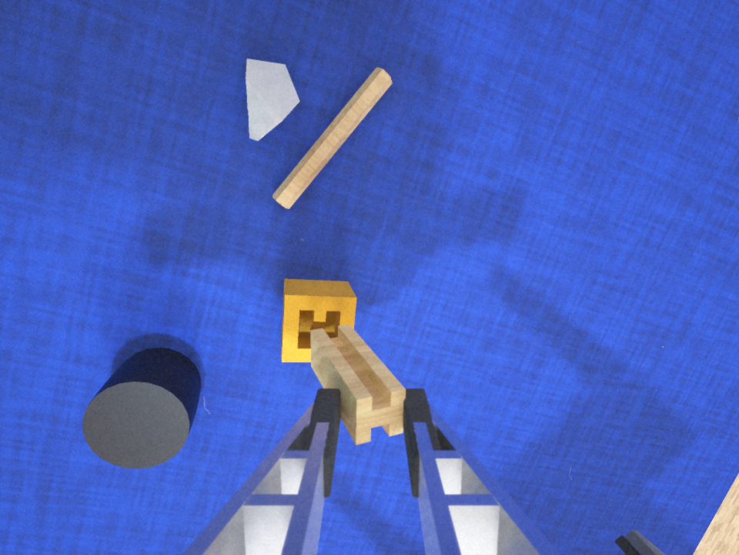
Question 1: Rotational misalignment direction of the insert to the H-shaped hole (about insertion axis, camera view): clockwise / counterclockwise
counterclockwise

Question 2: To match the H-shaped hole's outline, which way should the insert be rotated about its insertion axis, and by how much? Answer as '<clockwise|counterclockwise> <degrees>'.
clockwise 5

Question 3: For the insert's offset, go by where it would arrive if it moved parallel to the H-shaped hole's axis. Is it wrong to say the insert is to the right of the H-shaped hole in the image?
No

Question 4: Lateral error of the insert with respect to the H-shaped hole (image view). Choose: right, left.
Right

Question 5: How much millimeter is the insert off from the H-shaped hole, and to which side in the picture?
3 mm to the right

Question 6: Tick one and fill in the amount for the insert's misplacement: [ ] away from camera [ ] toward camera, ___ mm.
Away from camera, 2 mm

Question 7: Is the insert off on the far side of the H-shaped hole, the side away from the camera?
Yes

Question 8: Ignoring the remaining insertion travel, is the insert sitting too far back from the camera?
Yes.

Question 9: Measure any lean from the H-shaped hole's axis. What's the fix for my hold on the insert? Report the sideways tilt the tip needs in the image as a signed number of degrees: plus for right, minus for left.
11°

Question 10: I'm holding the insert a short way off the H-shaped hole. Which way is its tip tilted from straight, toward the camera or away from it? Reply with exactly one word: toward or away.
toward

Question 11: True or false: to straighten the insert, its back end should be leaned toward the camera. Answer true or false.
true
